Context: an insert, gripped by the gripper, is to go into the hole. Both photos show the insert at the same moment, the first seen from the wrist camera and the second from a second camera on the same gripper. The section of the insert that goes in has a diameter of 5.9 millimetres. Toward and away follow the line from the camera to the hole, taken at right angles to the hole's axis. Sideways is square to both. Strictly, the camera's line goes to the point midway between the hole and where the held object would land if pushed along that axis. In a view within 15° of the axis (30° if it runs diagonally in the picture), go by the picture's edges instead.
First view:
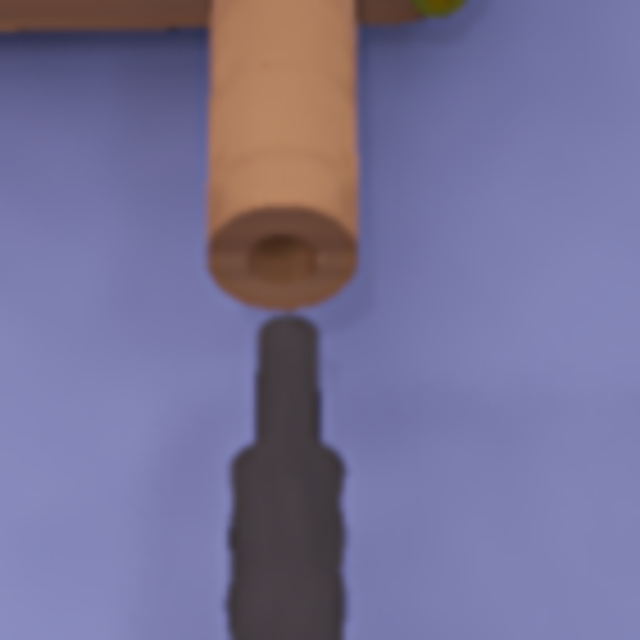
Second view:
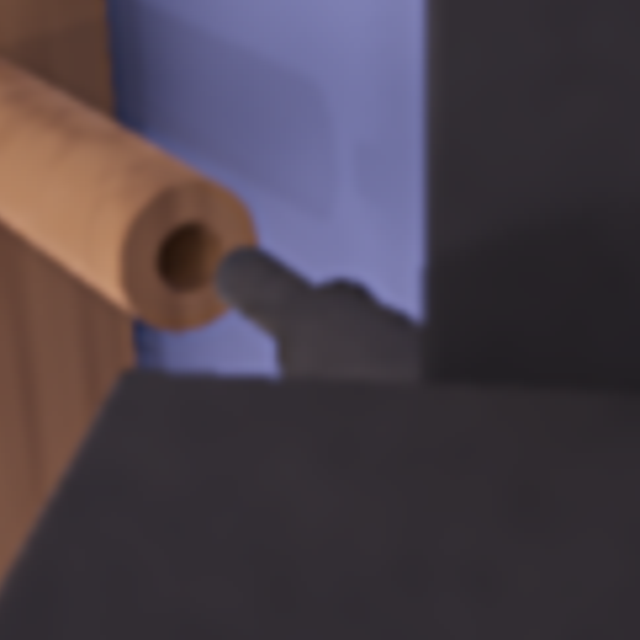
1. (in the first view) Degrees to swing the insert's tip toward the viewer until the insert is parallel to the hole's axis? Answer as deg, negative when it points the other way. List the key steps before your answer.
Tip at [288, 335]
20 mm back along its center line: [287, 520]
If it were straight, that would be at [287, 526]
The difference has a component of 5.9 px toward the viewer
At about 6.18 px/mm, that's 5.9 / 6.18 = 1.0 mm
Its back end leans asin(1.0 / 20) = 3° that way, so its tip points away from the viewer
=> 3

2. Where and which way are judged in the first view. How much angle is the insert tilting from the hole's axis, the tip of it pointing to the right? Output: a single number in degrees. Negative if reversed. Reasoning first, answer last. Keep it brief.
Tip at [288, 335]
20 mm back along its center line: [287, 520]
If it were straight, that would be at [287, 526]
The difference has a component of 0.8 px to the left
At about 11.67 px/mm, that's 0.8 / 11.67 = 0.1 mm
Its back end leans asin(0.1 / 20) = 0° that way
=> 0

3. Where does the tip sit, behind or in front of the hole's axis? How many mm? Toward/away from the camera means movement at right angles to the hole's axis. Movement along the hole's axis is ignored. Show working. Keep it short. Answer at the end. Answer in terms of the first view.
The first view: tip at [288, 335], hole at [282, 260]
The second view: tip at [243, 276], hole at [190, 257]
Let g be the gap along the axis, d the offset away from the first view's camera, and s the offset to the right in the first view
s ≈ 0.6 mm
In the first view it looks 6.4 mm out along the axis: 0.75 g + 0.66 d = 6.4
In the second view it looks -1.2 mm across the axis (down is positive): -0.65 d - 0.76 s = -1.2
Solving: g = 7.5 mm, d = 1.1 mm
=> 1.1 mm behind
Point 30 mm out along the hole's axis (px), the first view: [280, 545]
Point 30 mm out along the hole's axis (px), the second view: [379, 380]
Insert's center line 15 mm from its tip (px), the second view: [330, 338]
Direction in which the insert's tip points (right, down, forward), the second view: [-0.59, -0.43, 0.69]
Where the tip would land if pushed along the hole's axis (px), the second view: [201, 249]
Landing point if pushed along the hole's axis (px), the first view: [288, 269]

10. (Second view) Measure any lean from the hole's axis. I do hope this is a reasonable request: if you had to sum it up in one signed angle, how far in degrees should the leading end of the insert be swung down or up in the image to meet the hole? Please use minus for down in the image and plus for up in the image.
-2°

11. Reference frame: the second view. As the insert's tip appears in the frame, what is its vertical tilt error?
Tip tilted up
